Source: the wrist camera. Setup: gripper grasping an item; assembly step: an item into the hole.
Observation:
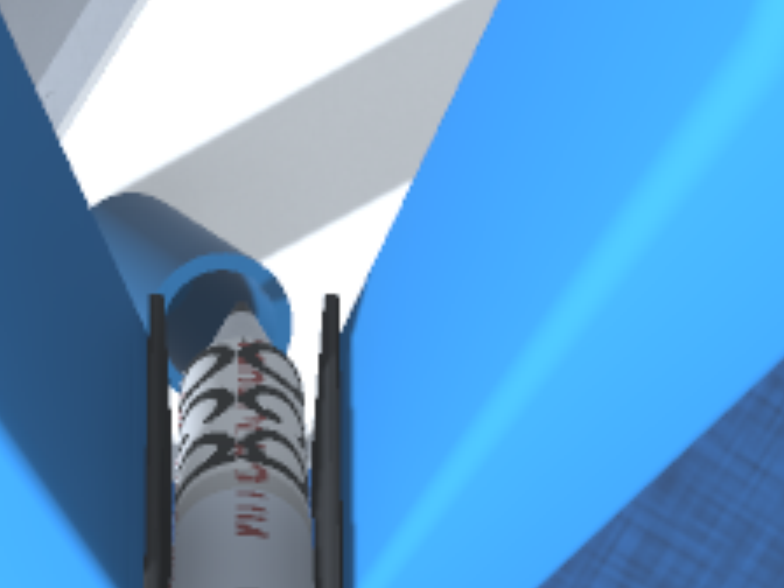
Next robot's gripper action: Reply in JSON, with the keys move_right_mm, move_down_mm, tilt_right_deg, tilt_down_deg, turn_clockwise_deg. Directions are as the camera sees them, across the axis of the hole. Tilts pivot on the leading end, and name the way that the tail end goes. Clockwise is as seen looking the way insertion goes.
{"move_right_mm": -1.9, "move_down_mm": 1.9, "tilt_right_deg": 16, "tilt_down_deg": -11, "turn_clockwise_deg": 0}
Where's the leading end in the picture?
(241, 306)
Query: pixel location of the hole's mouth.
(219, 328)
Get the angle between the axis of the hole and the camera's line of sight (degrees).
20
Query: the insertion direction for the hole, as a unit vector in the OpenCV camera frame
[-0.26, -0.31, 0.91]
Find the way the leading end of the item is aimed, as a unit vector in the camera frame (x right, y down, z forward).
[0.01, -0.50, 0.87]
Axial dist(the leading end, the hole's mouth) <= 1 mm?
yes
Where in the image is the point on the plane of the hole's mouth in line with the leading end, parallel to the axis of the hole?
(240, 306)
